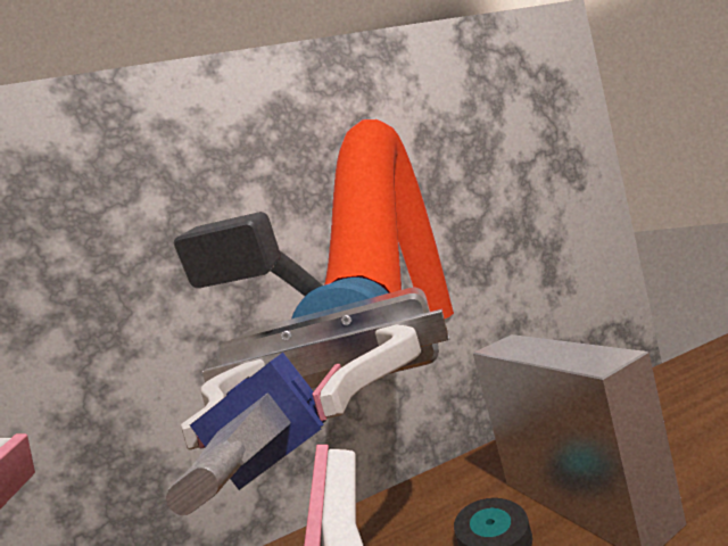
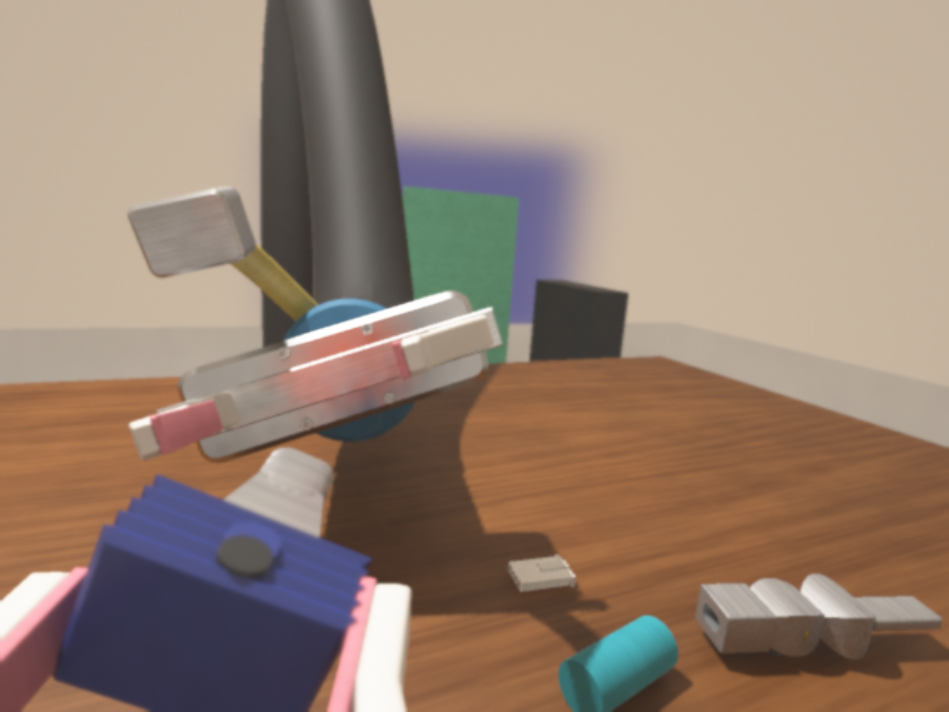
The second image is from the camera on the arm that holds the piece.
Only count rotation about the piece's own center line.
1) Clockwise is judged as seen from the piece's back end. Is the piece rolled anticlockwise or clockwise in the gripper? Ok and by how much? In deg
clockwise, 23 deg
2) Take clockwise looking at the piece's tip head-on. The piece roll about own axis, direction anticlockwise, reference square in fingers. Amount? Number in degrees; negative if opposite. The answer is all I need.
23
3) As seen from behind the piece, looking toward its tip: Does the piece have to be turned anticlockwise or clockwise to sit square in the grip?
anticlockwise
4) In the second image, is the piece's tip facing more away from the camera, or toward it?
away
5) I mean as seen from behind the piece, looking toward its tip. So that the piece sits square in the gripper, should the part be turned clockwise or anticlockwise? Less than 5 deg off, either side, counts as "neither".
anticlockwise
